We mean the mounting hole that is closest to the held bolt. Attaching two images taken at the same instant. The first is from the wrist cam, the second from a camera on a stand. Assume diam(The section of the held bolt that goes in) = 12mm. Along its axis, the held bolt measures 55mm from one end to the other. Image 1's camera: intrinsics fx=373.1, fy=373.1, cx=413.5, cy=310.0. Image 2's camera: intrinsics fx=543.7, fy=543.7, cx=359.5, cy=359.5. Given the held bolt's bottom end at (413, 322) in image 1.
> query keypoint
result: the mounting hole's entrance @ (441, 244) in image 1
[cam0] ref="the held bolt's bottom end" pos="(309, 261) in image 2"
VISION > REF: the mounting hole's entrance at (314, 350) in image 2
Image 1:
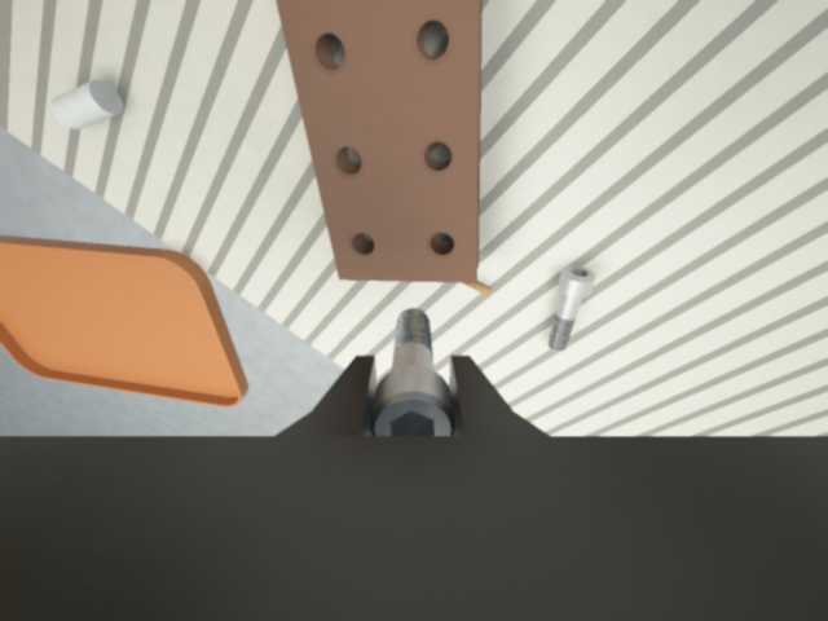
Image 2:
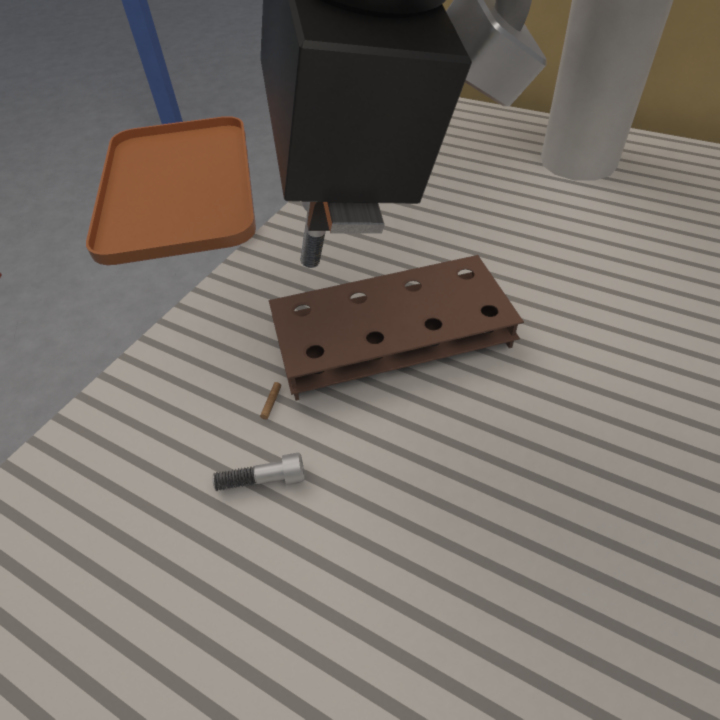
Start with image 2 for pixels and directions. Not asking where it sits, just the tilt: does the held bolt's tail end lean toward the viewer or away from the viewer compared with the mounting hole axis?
toward

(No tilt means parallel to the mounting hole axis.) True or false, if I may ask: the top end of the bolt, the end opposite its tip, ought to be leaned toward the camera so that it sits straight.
False

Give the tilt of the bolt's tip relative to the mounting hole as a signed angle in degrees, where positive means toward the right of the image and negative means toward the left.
-12.2°
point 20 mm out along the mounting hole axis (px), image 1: (436, 262)
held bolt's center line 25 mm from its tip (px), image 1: (413, 359)
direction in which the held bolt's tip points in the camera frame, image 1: [0.00, -0.39, 0.92]
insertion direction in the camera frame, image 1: [0.19, -0.56, 0.81]
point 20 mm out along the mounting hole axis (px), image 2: (311, 330)
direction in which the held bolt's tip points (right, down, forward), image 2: [-0.19, 0.53, 0.82]
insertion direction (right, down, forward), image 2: [0.05, 0.66, 0.75]
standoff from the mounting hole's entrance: 76.8 mm
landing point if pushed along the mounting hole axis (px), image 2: (322, 349)
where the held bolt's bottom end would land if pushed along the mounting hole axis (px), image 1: (441, 235)
